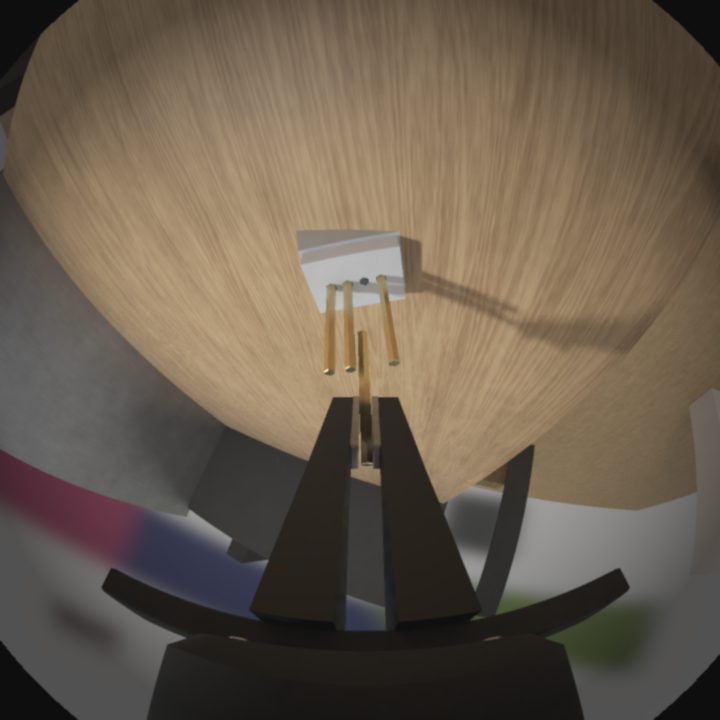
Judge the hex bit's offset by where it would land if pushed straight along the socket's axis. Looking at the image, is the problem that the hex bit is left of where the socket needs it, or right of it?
It's left of it.
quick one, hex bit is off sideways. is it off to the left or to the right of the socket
to the left
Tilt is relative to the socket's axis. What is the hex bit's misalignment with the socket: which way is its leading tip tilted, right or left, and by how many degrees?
Right, 2 degrees
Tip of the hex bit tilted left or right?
Right
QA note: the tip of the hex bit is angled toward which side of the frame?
Right
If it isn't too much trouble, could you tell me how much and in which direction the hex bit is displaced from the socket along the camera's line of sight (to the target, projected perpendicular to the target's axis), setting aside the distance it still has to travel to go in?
3.6 mm away from the camera
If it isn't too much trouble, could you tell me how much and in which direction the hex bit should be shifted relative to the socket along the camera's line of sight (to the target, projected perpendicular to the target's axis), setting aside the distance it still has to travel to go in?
3.6 mm toward the camera
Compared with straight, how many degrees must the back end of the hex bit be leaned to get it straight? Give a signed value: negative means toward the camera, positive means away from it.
-2°
